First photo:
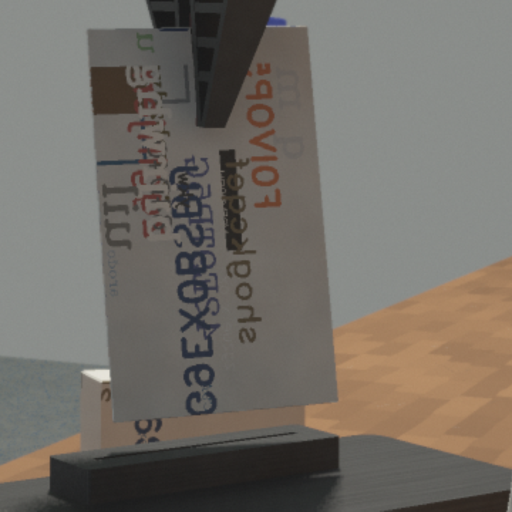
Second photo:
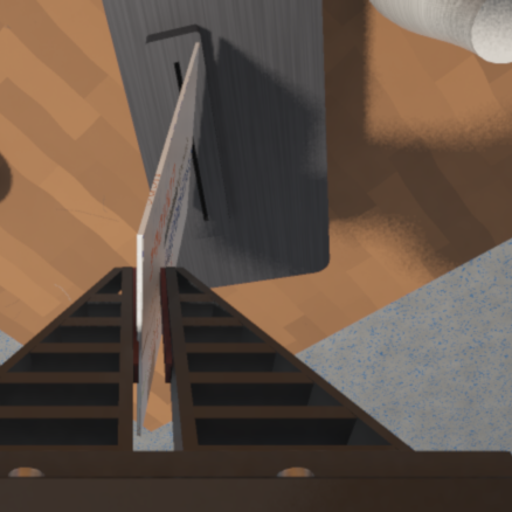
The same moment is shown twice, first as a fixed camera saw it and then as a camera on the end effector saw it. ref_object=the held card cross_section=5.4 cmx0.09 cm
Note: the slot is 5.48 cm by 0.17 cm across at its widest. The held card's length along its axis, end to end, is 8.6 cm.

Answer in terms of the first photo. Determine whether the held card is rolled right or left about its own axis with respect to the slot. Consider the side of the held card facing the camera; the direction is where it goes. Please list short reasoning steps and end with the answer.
Across its tip, its midline runs from [119, 422] to [332, 402]
Matched to the slot, that would run from [132, 423] to [316, 401]
So it's rolled about 14° left
Answer: Left
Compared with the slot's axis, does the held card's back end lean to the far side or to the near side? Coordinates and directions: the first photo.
Far side
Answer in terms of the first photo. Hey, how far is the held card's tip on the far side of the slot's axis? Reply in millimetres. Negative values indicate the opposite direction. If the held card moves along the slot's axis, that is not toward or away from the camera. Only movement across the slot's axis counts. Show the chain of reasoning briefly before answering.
The first photo: tip at [228, 412], slot at [199, 445]
The second photo: tip at [191, 136], slot at [192, 149]
Let g be the gap along the axis, d the offset away from the first photo's camera, and s the offset to the right in the first photo
s ≈ 6.3 mm
In the first photo it looks 7.4 mm out along the axis: 0.98 g + 0.21 d = 7.4
In the second photo it looks -0.3 mm across the axis (right is positive): -0.85 d + 0.52 s = -0.3
Solving: g = 6.6 mm, d = 4.2 mm
Answer: 4.2
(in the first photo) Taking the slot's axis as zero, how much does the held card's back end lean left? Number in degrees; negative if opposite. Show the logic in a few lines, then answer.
Tip at [228, 412]
50 mm back along its center line: [211, 186]
If it were straight, that would be at [230, 185]
The difference has a component of 19.2 px left
At about 4.53 px/mm, that's 19.2 / 4.53 = 4.2 mm
Its back end leans asin(4.2 / 50) = 5° that way, so its tip points right
Answer: 5
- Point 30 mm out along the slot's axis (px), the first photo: [200, 308]
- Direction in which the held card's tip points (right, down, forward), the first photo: [0.06, 0.99, -0.11]
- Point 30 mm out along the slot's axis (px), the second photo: [196, 199]
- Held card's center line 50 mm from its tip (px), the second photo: [166, 237]
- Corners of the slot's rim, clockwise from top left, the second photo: [173, 64], [179, 63], [208, 219], [203, 220]
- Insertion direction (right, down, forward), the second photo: [0.05, -0.64, 0.77]
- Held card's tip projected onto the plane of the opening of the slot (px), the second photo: [190, 126]
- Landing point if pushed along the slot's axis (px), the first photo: [227, 442]
